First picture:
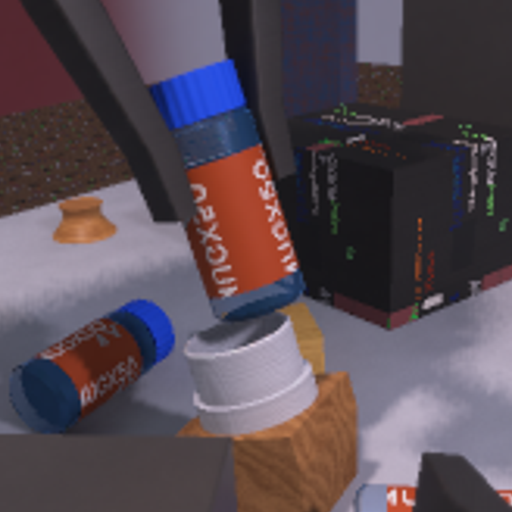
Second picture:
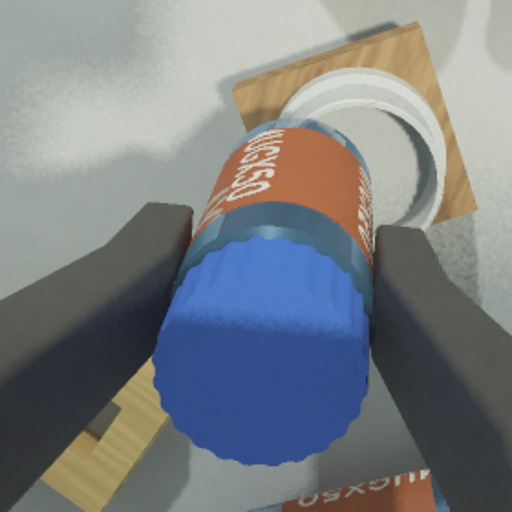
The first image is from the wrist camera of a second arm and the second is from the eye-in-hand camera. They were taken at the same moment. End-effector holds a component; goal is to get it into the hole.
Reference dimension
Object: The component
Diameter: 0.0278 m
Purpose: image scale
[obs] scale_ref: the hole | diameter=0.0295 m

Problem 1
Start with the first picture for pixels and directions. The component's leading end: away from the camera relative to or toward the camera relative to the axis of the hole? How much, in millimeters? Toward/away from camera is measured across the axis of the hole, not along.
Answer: Away, 7.1 mm
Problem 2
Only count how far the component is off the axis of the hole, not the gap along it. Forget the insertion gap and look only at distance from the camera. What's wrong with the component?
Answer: Too far from the camera.
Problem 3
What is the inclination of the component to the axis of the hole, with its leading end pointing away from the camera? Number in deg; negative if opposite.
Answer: -4
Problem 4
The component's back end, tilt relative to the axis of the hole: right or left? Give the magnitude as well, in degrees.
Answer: Left, 1°
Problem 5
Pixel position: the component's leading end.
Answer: (261, 307)
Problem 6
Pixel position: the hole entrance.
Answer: (235, 332)
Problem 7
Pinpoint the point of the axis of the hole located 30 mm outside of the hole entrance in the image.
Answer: (204, 232)
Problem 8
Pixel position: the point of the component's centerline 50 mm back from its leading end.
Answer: (205, 137)
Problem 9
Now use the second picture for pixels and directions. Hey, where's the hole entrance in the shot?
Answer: (359, 183)
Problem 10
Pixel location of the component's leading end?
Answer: (296, 187)
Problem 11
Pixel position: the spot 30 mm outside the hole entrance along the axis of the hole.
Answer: (362, 235)
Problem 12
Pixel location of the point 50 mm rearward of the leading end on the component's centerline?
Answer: (272, 311)
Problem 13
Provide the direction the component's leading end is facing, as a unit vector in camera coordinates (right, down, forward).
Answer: [0.02, -0.36, 0.93]
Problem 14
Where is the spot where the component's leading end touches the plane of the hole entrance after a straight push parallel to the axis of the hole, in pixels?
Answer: (297, 182)
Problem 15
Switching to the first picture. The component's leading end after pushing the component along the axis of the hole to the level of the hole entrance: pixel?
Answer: (264, 316)
